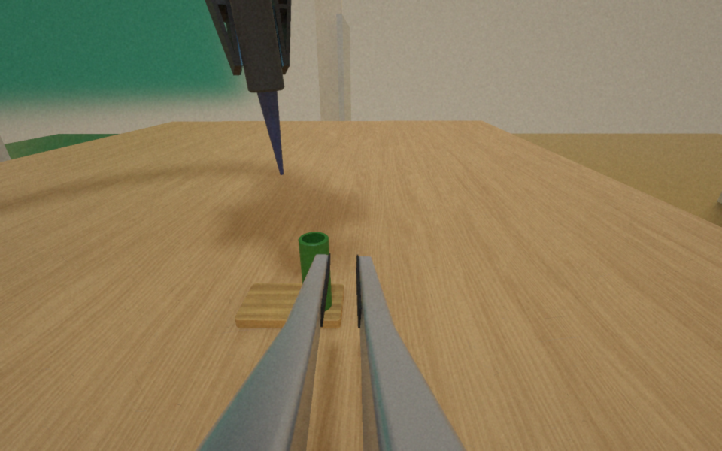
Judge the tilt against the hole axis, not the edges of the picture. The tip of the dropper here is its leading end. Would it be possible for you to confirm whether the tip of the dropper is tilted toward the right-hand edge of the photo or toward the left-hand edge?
It is tilted toward the right-hand edge.
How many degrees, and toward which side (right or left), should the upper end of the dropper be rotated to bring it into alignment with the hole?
4° to the right
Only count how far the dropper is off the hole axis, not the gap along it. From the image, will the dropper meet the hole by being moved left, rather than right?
No
